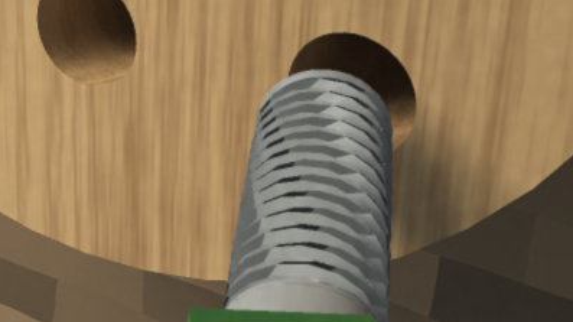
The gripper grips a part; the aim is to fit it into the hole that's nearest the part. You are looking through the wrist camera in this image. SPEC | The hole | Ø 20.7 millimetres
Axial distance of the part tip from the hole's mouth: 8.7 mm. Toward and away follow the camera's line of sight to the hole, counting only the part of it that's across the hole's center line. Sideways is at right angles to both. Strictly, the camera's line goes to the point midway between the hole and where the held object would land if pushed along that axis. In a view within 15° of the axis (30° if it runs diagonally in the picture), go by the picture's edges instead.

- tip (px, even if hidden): (324, 122)
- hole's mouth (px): (350, 96)
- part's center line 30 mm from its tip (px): (310, 259)
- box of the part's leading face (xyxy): [262, 70, 387, 172]
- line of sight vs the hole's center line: 31°
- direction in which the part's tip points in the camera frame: [0.22, -0.51, 0.83]
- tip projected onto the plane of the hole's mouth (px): (346, 101)
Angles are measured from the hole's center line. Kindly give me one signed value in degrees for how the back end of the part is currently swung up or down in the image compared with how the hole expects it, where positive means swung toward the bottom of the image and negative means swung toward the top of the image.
+22°
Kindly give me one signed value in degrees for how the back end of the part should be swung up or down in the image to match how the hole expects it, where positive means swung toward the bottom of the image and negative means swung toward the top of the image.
-22°
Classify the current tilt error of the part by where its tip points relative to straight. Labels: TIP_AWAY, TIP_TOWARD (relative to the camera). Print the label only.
TIP_AWAY
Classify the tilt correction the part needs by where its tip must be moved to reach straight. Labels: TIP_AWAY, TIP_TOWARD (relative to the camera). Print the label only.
TIP_TOWARD
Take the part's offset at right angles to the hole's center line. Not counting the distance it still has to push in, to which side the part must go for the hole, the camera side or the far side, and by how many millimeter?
To the camera side, 1.0 mm.
